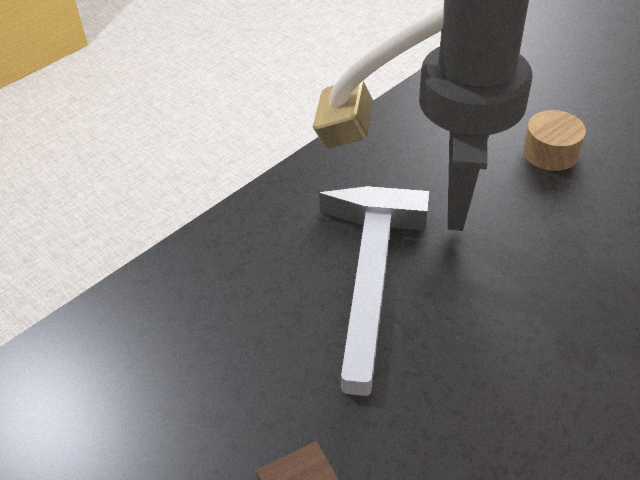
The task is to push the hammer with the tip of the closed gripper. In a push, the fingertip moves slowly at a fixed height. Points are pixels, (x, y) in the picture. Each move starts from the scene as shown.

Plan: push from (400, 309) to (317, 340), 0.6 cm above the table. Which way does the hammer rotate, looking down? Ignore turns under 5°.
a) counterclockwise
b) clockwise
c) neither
b

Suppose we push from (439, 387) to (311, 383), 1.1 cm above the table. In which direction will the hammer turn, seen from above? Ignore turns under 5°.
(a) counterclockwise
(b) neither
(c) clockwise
c

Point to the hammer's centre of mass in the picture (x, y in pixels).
(382, 216)

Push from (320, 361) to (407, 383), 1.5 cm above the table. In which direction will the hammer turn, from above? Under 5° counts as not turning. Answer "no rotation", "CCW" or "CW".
CCW

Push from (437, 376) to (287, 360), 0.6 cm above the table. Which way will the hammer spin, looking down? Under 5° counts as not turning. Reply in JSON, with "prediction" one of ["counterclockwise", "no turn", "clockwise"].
{"prediction": "clockwise"}

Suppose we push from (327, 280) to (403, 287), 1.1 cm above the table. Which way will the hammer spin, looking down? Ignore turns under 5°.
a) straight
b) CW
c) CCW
c

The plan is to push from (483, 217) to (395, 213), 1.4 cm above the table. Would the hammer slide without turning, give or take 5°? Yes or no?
Yes

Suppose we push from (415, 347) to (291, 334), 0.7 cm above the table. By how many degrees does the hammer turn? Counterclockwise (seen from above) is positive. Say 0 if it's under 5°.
-29

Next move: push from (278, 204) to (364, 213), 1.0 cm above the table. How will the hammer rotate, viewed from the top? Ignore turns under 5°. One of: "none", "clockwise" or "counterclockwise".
clockwise

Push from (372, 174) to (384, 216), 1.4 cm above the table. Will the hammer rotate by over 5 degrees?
No

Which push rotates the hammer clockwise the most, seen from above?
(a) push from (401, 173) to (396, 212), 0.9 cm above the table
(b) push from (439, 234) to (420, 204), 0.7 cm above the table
(a)
